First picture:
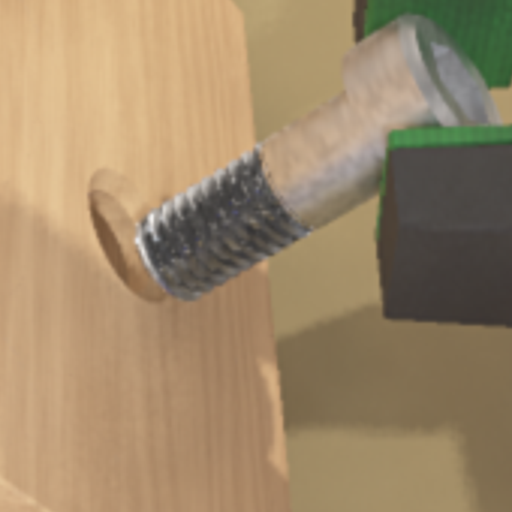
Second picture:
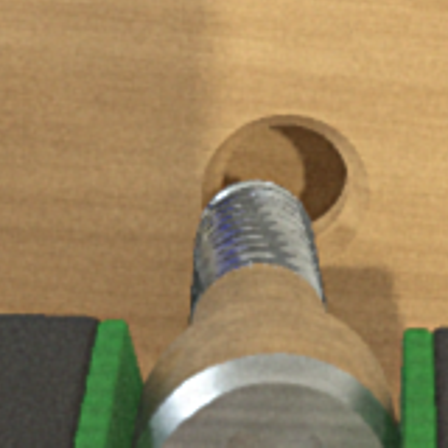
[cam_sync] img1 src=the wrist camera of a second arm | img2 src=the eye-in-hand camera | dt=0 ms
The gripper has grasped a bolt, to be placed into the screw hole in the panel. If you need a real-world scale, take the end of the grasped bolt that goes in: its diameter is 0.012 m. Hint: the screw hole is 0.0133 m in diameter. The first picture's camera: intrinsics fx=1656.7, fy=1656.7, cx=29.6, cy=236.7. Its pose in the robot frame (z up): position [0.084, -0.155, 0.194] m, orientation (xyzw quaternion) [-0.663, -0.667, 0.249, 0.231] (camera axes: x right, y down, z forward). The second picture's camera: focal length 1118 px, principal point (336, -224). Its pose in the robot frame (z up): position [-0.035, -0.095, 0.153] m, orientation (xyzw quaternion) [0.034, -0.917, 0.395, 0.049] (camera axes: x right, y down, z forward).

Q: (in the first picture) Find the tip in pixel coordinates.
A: (165, 260)

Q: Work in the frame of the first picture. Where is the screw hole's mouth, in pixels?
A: (131, 234)

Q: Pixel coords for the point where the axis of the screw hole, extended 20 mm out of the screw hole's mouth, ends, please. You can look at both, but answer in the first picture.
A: (277, 166)

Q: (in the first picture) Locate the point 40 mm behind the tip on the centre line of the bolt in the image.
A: (456, 86)

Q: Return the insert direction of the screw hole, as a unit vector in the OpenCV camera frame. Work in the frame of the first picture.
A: [-0.79, 0.38, 0.48]

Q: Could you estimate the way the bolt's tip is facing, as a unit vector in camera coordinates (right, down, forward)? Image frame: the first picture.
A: [-0.72, 0.46, 0.52]

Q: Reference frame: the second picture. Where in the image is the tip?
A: (254, 236)

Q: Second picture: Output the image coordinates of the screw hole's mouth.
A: (285, 194)

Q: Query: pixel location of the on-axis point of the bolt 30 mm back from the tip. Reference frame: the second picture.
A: (263, 410)

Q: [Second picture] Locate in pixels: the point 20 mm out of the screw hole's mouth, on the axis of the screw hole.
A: (286, 312)

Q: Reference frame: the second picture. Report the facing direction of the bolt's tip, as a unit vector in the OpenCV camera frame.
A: [-0.10, -0.02, 1.00]

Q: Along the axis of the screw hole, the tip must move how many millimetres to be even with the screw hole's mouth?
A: 2.5 mm

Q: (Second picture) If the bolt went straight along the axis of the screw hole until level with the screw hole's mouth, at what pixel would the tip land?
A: (254, 223)

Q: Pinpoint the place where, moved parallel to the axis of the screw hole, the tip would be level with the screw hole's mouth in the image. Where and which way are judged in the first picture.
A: (147, 267)

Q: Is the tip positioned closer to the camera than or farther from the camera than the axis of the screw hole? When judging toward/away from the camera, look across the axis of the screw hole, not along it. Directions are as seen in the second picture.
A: Farther

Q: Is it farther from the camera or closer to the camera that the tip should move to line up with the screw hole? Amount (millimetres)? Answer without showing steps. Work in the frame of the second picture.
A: Closer, 3.1 mm

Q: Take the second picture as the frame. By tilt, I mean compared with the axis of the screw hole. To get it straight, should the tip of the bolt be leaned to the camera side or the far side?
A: Lean it 6° to the camera side.

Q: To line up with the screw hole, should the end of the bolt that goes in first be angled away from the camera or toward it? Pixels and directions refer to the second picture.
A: toward

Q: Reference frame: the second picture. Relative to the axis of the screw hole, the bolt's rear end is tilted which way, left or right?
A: Right

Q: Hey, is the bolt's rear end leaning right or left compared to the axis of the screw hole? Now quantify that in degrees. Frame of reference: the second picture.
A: Right, 3°

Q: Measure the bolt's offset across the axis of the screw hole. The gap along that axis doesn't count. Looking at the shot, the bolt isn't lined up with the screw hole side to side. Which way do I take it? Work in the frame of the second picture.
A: Right

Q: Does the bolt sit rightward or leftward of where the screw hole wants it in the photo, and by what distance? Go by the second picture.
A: Leftward, 3.1 mm

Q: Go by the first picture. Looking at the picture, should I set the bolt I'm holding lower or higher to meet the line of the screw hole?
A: higher

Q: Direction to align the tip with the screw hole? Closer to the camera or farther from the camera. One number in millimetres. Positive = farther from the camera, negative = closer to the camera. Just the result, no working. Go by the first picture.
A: -0.4
